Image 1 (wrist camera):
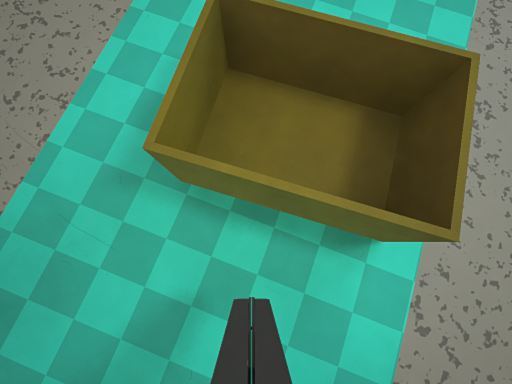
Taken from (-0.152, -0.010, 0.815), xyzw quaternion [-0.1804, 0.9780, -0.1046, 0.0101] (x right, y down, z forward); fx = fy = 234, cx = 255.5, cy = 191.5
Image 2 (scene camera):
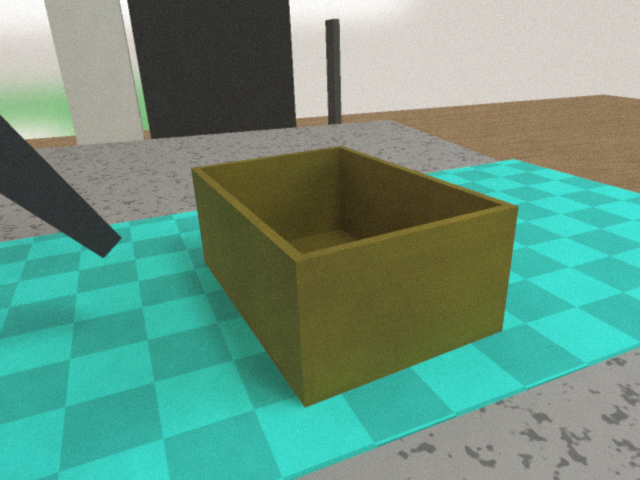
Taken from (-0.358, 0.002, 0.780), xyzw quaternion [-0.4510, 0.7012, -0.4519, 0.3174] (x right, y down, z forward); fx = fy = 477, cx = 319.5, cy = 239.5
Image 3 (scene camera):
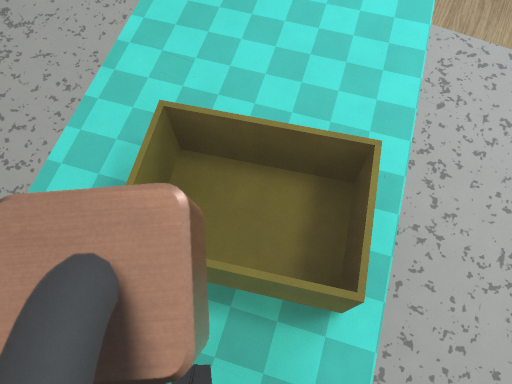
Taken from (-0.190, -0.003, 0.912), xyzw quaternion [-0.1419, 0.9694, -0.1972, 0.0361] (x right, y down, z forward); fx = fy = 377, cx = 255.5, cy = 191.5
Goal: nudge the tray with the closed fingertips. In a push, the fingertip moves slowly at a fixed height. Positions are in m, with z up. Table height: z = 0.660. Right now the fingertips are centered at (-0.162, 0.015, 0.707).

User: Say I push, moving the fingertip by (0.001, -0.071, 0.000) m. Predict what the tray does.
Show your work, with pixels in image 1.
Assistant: The push goes from (251, 305) to (301, 157).
In image 1, it goes mostly up.
The center of mass is at (304, 132). Projected to the push's height, it's at (315, 110).
The push's line passes through the center of mass.
Pushing up, through the center of mass, slides it with almost no turn.
Answer: It slides along with almost no turn.
